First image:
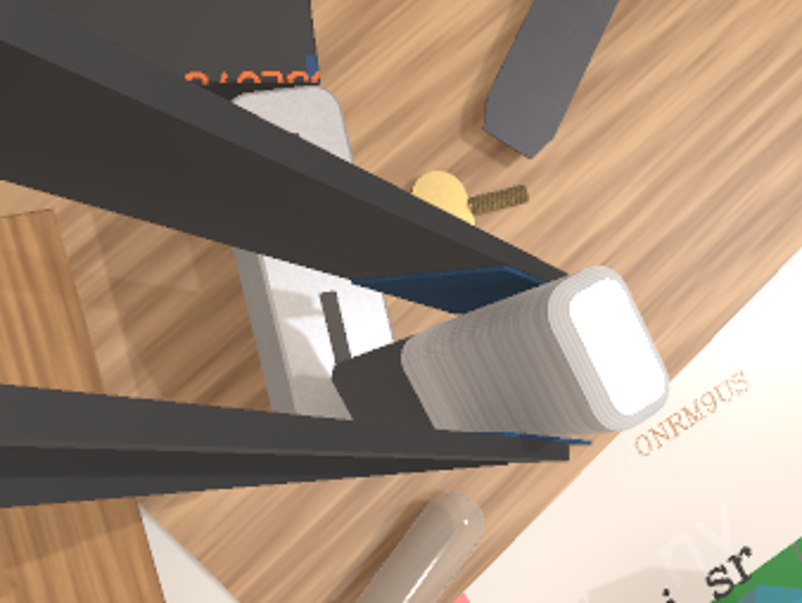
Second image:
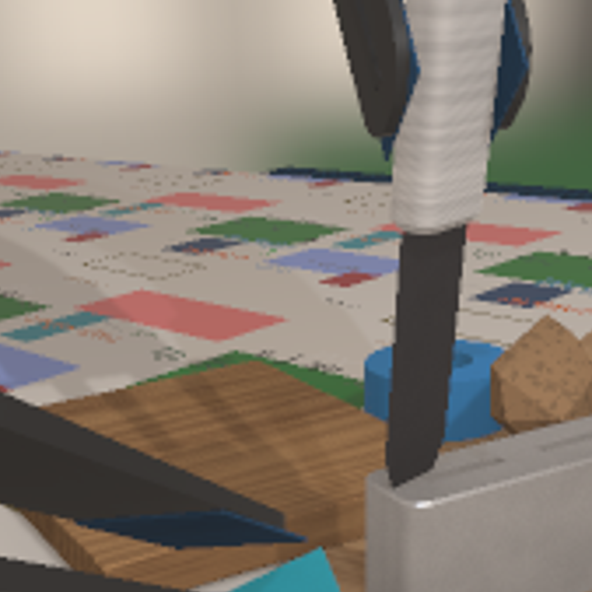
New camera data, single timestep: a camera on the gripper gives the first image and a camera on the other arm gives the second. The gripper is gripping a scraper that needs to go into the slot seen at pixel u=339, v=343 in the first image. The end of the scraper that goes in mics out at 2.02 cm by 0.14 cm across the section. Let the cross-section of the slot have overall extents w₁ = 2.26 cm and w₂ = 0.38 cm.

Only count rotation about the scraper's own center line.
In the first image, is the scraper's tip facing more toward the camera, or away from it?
Away
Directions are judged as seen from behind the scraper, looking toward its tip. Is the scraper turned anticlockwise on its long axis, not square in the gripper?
Yes
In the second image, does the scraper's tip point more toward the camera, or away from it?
Away
